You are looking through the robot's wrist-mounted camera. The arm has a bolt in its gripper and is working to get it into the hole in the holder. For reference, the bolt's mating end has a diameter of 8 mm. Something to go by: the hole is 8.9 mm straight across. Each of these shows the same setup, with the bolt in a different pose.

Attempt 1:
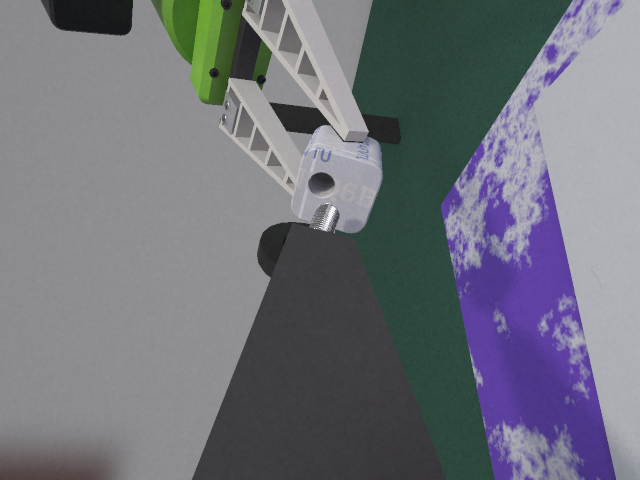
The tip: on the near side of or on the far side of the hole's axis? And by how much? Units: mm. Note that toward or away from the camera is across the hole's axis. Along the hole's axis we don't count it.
Far side, 5 mm
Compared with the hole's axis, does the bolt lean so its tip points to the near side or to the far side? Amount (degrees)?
Far side, 3 degrees
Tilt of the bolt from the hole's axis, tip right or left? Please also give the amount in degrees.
Right, 6 degrees
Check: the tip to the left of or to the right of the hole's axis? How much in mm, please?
Right, 4 mm
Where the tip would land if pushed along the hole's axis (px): x=330, y=202
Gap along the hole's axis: 9 mm

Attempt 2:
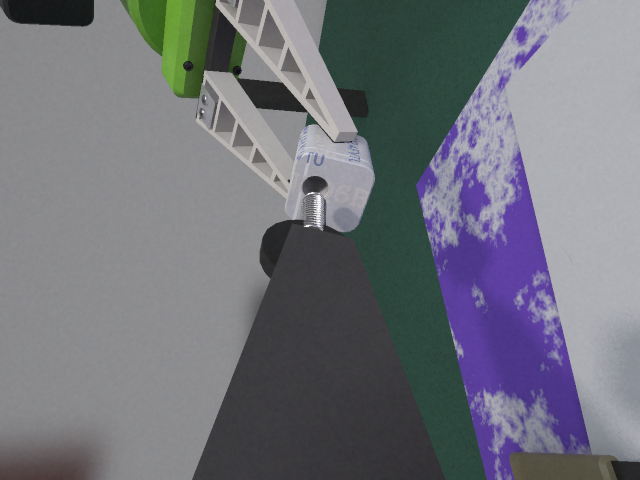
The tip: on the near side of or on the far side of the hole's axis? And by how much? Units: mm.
0 mm
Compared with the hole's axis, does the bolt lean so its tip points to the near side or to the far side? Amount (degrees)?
0 degrees
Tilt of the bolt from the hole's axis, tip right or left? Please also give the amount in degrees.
0 degrees
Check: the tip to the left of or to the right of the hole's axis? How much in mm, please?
0 mm
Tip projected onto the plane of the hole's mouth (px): x=315, y=188
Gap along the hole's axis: 10 mm

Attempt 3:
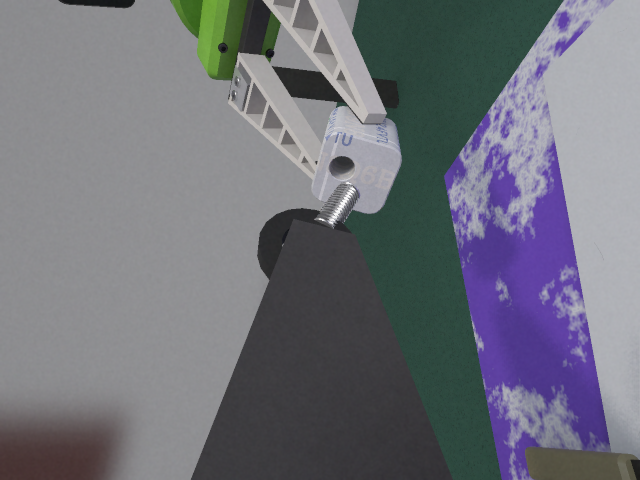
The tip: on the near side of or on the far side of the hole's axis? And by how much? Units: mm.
Near side, 1 mm
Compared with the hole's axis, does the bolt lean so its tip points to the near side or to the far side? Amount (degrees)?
Near side, 8 degrees
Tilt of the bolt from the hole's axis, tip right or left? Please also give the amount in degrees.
Right, 19 degrees
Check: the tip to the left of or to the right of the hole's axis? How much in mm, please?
Right, 3 mm
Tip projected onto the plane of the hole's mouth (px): x=351, y=167
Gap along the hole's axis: 17 mm

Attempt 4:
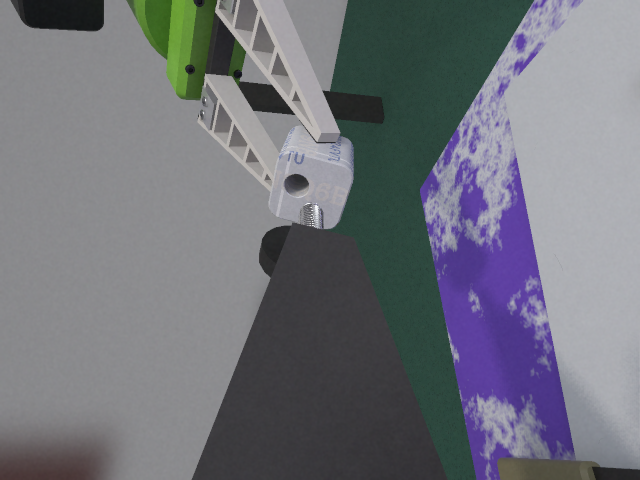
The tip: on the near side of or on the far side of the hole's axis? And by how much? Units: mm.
0 mm
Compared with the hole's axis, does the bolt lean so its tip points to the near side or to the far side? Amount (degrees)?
Far side, 7 degrees
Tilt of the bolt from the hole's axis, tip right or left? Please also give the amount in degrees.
Left, 3 degrees
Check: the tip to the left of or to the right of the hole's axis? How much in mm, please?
Right, 7 mm
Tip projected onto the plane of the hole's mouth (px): x=315, y=191
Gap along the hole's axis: 15 mm
